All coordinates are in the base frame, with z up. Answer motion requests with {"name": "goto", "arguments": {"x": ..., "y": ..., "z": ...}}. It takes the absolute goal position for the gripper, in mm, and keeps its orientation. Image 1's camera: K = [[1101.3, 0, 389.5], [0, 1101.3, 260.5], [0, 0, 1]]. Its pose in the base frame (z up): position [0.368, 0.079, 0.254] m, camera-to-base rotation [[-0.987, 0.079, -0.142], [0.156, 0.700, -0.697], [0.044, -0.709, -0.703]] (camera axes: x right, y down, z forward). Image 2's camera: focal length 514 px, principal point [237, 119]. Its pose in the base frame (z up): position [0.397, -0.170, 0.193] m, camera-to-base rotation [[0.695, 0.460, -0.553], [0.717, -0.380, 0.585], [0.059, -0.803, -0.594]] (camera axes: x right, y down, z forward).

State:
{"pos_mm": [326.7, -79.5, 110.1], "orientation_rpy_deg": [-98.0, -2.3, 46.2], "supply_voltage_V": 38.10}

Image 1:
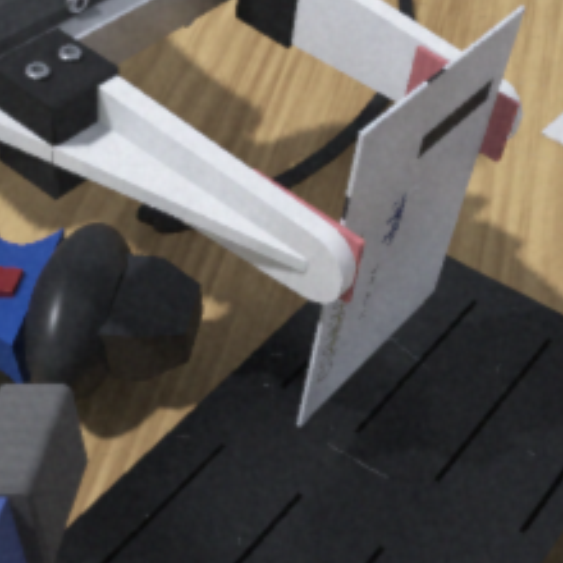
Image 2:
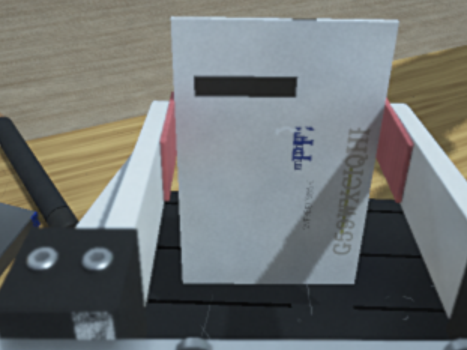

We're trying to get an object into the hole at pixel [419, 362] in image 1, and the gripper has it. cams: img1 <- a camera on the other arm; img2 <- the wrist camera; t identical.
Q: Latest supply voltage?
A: 38.10 V
